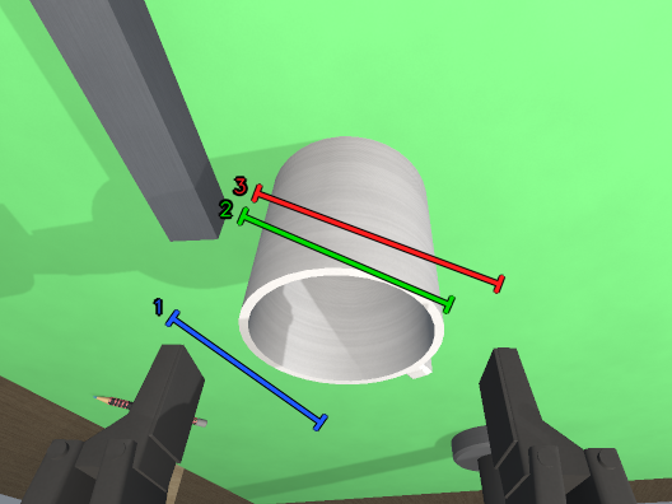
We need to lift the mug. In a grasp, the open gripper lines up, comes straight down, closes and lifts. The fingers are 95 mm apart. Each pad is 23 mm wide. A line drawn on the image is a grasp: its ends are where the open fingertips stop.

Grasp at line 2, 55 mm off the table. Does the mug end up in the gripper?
Yes.
